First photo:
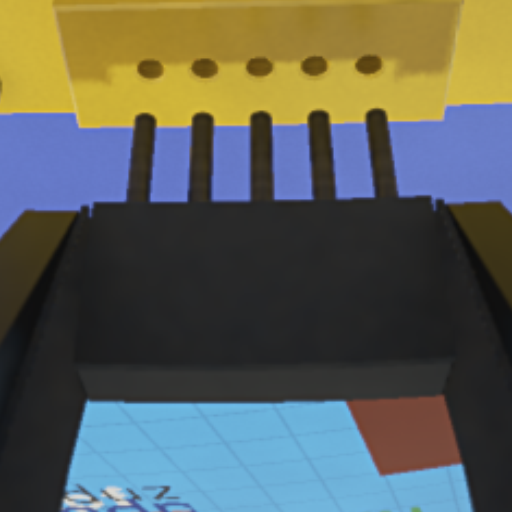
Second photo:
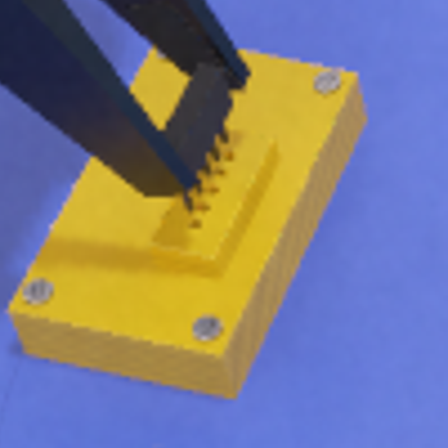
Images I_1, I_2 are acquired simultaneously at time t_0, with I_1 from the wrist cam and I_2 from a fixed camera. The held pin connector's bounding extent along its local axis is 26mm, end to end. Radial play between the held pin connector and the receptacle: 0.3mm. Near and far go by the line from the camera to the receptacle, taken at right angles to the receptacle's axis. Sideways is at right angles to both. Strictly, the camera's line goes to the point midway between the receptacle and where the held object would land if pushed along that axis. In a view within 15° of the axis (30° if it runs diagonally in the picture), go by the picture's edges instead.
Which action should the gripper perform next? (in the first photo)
It's lined up and straight, so push it straight in.
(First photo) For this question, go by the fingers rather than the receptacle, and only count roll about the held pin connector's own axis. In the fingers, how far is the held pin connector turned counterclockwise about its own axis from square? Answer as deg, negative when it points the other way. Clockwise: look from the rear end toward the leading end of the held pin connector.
0
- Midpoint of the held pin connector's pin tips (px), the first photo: (260, 118)
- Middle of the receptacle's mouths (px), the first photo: (259, 69)
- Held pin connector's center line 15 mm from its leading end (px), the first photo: (263, 260)
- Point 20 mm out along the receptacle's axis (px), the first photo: (263, 248)
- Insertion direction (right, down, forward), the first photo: [0.01, -0.68, 0.74]
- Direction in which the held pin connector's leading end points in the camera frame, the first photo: [0.01, -0.68, 0.74]
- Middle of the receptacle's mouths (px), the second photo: (212, 189)
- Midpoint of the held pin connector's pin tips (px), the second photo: (208, 174)
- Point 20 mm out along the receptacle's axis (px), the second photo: (197, 139)
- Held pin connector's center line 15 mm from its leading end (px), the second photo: (196, 136)
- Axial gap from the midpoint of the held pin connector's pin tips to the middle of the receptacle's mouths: 6.1 mm
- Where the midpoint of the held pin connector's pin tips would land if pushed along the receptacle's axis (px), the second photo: (212, 189)
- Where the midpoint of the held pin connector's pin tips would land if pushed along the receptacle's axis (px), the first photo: (259, 69)
